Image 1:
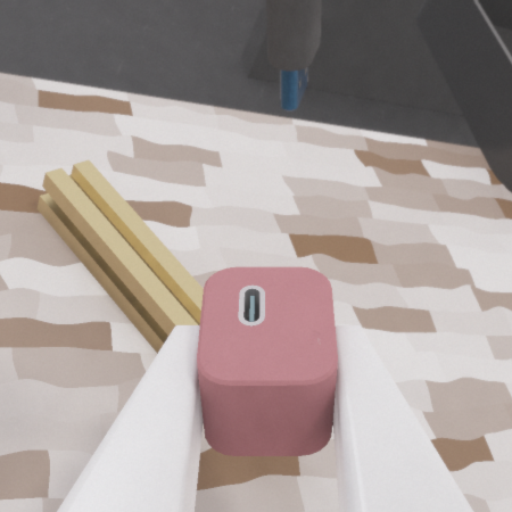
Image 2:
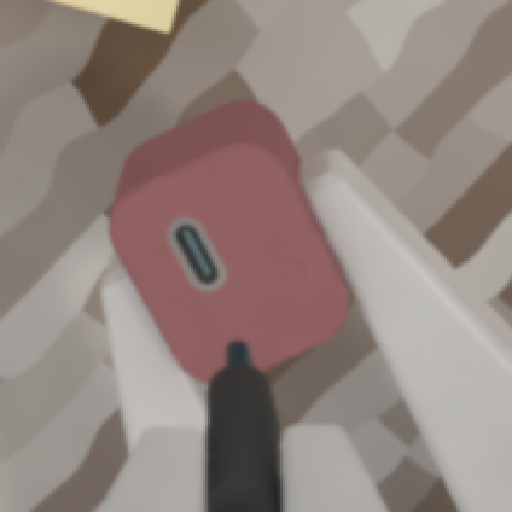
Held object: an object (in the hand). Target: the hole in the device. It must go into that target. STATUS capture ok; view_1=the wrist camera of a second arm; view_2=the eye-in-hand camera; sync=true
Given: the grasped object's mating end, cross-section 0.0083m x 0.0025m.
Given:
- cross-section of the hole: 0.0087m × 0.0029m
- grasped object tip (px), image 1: [294, 96]
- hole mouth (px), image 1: [251, 305]
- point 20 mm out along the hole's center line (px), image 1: [249, 218]
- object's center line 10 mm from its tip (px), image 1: [294, 32]
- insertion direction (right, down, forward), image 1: [0.00, 0.74, 0.67]
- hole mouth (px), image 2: [196, 254]
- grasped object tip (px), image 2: [243, 374]
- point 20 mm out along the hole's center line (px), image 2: [190, 316]
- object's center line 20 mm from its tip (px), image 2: [244, 478]
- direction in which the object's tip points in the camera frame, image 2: [-0.03, -0.45, 0.89]
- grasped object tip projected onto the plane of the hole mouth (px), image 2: [246, 231]
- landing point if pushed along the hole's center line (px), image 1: [290, 304]

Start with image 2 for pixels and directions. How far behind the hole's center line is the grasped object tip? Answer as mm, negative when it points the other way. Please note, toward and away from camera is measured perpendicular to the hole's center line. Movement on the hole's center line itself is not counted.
-3.6

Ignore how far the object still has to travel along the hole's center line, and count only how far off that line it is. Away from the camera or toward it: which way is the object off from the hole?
toward

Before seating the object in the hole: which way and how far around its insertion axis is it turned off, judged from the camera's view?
clockwise 15°

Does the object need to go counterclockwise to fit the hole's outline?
Yes

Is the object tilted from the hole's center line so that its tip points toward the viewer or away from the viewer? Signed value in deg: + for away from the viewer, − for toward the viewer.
-3

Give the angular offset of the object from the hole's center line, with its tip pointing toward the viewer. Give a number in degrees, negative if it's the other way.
3
